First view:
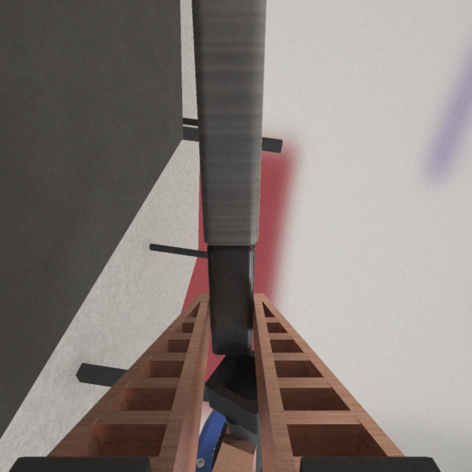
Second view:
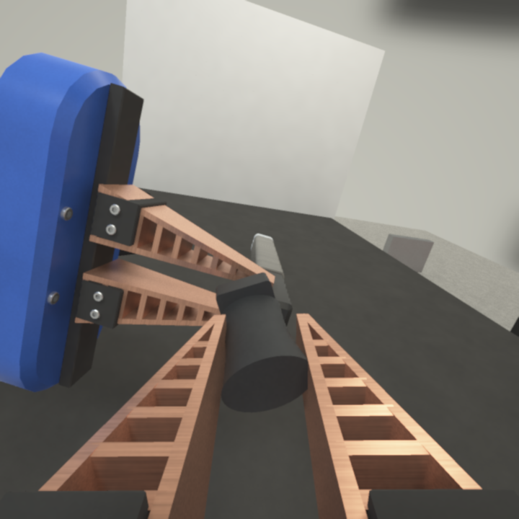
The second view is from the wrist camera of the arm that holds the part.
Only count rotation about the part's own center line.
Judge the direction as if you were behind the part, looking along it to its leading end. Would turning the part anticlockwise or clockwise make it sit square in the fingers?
clockwise
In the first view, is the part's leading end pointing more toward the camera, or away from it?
toward
